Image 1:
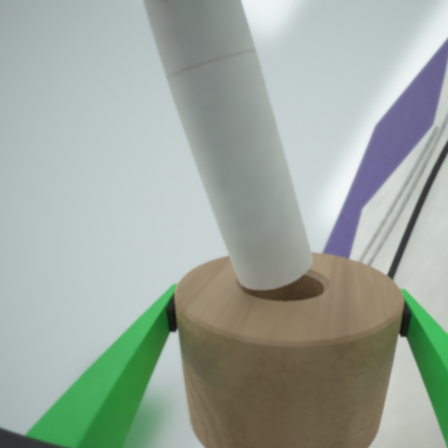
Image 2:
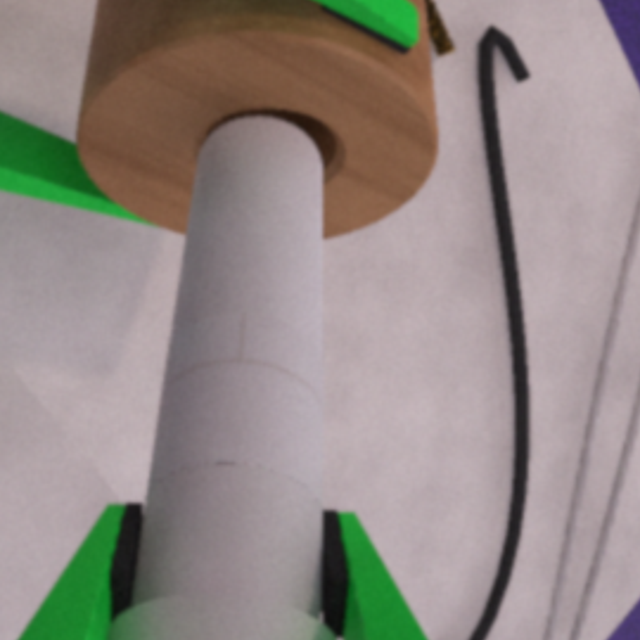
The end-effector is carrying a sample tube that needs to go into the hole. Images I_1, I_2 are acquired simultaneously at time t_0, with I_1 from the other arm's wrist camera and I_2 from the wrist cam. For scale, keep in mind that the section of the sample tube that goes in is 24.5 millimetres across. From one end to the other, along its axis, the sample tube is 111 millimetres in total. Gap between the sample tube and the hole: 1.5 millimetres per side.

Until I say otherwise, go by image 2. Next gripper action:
Swing the sample tube's back end 20° farther from the camera, pivoting on its tip. Move the sample tube 1.9 mm right and 3.9 mm farther from the camera. Then slide it straight in.
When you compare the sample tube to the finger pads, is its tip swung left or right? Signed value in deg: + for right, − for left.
2
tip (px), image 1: (275, 269)
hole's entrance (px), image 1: (283, 281)
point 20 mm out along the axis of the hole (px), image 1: (284, 222)
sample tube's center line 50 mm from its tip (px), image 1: (226, 114)
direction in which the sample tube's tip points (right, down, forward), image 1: [0.25, 0.85, 0.46]
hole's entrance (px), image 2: (269, 155)
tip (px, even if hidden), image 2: (259, 165)
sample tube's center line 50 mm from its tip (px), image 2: (246, 347)
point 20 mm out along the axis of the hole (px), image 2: (267, 238)
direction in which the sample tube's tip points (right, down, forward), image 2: [0.06, -0.77, 0.64]
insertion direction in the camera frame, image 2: [0.03, -0.94, 0.34]
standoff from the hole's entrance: 5.5 mm
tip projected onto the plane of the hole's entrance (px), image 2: (260, 143)
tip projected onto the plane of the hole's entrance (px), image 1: (275, 285)
